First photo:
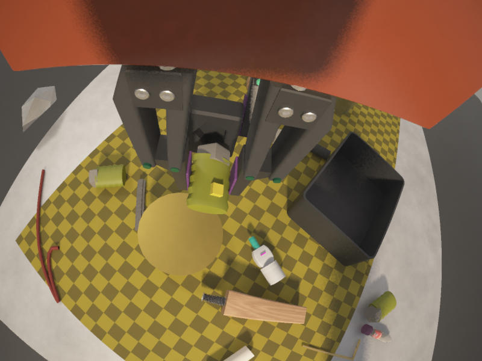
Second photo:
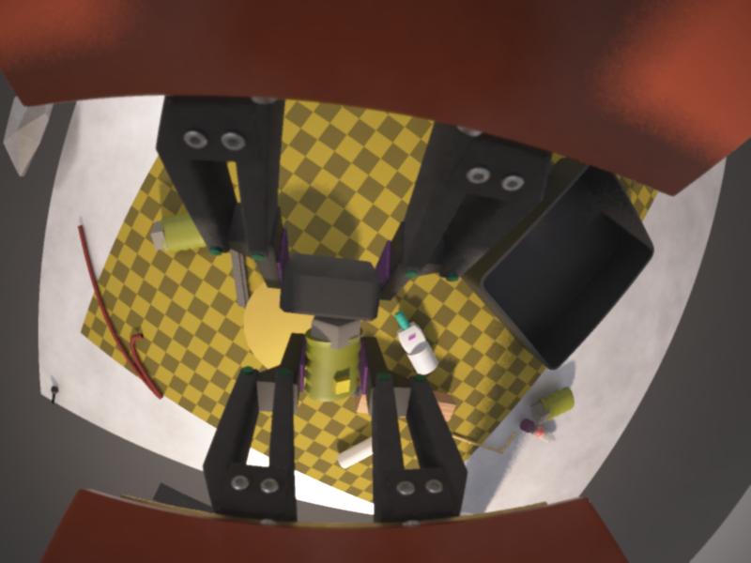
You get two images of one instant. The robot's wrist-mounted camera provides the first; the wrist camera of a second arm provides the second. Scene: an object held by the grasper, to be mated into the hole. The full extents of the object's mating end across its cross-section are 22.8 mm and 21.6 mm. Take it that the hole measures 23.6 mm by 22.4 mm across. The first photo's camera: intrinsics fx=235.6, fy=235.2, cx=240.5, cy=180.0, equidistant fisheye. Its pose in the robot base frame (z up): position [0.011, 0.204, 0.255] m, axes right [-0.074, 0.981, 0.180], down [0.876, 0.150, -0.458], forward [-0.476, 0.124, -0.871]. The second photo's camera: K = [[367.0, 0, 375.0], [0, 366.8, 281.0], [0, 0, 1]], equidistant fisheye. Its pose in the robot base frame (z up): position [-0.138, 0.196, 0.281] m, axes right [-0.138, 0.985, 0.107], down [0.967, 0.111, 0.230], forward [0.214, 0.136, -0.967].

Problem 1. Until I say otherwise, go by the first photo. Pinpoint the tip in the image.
x=213, y=150
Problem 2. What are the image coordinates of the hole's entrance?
x=210, y=135
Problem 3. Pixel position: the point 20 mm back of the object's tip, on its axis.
x=210, y=176
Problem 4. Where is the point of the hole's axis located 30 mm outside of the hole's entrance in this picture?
x=204, y=172
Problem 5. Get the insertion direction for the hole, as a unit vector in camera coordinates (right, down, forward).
[0.07, -0.88, 0.48]
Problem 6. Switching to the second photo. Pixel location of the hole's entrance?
x=329, y=302
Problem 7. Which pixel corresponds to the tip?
x=335, y=315
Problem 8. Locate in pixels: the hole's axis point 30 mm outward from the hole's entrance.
x=323, y=364
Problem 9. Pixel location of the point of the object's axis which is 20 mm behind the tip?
x=333, y=353
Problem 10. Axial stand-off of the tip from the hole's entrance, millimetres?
8 mm
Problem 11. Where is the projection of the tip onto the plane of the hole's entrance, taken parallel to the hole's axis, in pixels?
x=337, y=299
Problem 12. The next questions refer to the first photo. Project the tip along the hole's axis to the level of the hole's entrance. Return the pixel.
x=214, y=141
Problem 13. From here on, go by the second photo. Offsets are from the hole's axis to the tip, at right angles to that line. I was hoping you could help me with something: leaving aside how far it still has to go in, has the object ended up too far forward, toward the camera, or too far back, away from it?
back
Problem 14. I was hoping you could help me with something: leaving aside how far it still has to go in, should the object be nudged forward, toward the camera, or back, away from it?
forward
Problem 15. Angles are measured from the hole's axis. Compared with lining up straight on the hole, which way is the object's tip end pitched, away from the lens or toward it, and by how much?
Toward the lens, 6.0°
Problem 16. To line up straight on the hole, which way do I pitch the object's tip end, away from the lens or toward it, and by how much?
Away from the lens, 6.0°
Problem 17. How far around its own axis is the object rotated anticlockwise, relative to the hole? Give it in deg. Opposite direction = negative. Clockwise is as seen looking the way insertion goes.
-24.4
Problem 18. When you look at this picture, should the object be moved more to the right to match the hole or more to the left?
left
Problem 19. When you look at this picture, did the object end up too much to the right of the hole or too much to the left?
right
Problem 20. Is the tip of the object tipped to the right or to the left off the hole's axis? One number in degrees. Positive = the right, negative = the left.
-2.7
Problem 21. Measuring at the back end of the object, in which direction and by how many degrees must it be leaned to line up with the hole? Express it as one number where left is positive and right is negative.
+2.7°
